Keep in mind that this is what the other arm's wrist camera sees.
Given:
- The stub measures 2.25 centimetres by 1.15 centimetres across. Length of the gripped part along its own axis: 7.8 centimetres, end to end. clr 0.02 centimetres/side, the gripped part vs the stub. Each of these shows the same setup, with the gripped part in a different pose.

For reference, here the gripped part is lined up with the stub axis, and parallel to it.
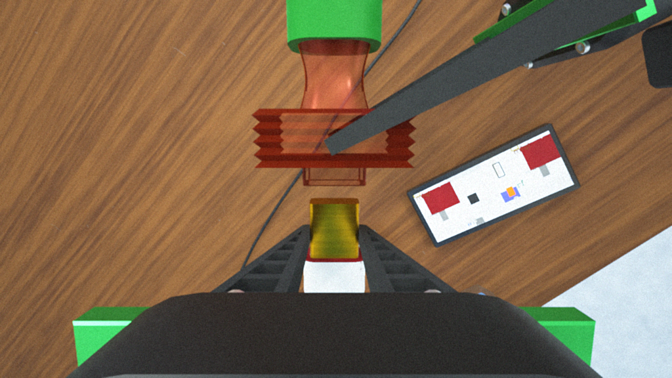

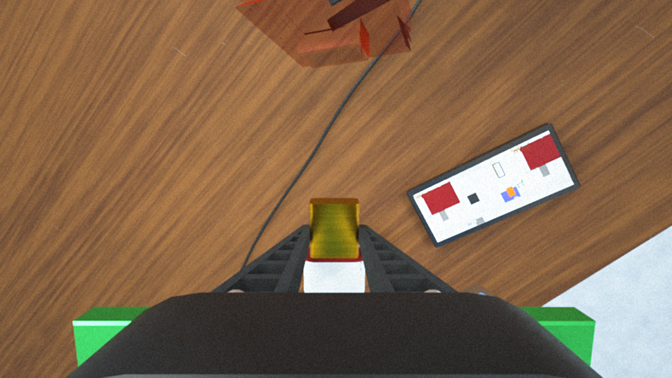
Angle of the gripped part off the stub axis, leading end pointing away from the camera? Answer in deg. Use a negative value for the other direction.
-13.4
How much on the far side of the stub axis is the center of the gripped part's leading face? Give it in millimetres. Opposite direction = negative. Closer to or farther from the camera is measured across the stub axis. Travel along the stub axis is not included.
+2
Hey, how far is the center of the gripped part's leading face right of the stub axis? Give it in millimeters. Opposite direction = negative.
0
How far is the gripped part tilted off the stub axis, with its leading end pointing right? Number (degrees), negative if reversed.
-0.9
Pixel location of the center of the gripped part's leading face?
(333,57)
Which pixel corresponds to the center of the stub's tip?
(334,200)
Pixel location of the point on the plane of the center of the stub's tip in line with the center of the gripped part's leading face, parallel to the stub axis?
(333,199)
